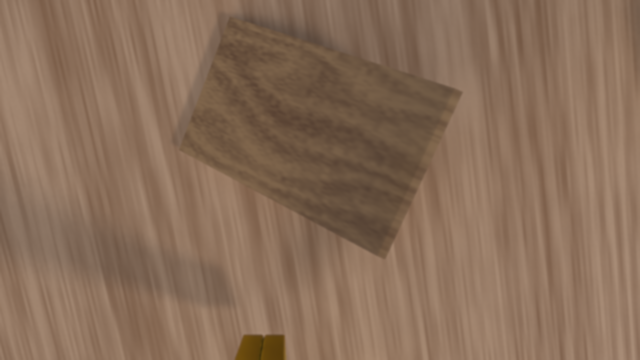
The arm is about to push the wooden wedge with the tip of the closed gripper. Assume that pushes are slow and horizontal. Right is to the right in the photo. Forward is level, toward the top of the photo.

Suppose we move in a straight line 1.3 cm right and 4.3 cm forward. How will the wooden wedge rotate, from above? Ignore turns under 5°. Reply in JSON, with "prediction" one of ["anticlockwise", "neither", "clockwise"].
{"prediction": "neither"}

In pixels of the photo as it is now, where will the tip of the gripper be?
[311, 197]

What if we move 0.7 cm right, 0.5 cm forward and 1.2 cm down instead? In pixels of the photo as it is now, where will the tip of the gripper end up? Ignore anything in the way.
[294, 312]
